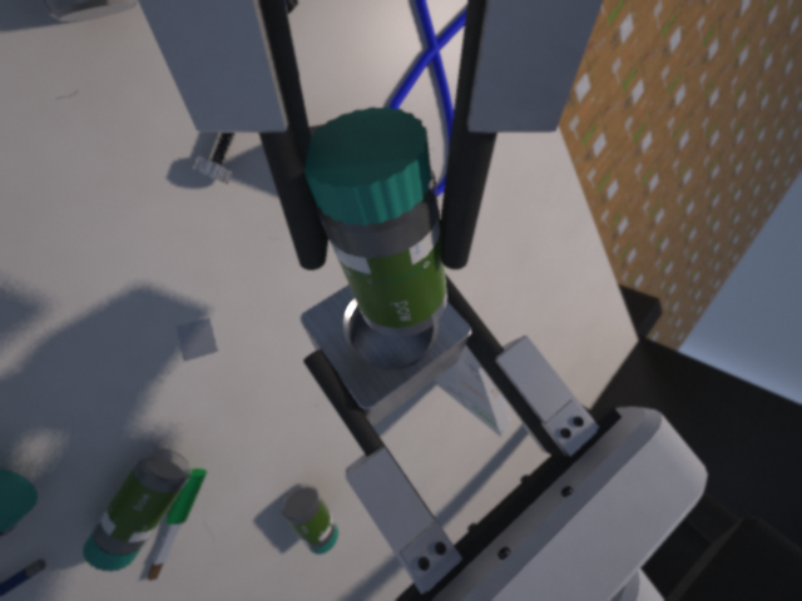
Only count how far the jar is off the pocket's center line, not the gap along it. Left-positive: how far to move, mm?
5.3 mm
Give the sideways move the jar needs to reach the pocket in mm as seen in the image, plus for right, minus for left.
-5.3 mm
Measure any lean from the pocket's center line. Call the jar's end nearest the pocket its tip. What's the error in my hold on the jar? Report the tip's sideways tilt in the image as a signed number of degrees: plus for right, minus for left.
9.6°
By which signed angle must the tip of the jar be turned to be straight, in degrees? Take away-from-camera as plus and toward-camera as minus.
+7.5°
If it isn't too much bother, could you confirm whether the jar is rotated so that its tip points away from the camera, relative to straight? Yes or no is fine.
No
